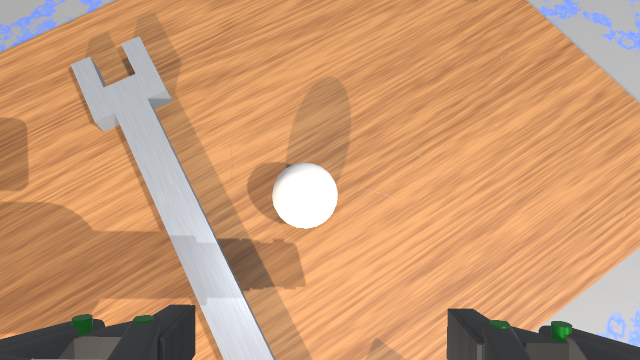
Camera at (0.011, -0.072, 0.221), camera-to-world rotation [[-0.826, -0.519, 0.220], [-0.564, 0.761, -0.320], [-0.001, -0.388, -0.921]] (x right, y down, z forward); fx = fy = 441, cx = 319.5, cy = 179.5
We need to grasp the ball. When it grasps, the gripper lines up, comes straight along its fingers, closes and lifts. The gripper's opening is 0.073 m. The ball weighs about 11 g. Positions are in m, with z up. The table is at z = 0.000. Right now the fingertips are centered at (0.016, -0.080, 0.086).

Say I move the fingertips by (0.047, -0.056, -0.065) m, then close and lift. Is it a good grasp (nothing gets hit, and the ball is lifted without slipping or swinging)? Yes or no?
Yes
